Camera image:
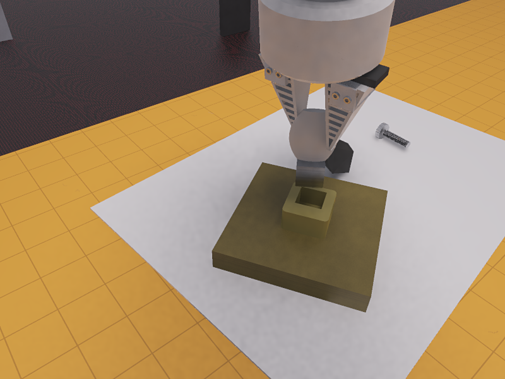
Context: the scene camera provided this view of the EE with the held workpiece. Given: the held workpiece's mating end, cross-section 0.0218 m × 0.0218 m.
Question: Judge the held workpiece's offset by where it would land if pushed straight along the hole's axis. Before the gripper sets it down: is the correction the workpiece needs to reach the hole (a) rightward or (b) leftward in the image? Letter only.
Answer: a
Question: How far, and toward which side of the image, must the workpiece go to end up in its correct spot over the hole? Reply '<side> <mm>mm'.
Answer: right 3.7mm
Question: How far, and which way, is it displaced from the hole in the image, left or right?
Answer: 3.7 mm left
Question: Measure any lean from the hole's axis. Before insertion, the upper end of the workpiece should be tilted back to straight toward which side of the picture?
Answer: Right
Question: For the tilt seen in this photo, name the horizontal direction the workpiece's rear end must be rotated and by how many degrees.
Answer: Right, 2.4°
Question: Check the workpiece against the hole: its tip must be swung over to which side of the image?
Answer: Left
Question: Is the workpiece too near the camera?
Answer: Yes
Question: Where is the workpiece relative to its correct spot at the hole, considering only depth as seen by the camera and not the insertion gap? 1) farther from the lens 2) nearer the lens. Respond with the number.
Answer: 2
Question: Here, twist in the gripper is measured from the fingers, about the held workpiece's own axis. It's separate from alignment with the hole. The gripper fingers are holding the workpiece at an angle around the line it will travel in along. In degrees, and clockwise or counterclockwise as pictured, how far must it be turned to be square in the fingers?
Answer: 30.4 degrees, clockwise
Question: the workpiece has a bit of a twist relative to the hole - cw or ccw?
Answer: ccw
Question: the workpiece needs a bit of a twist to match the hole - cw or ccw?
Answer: cw
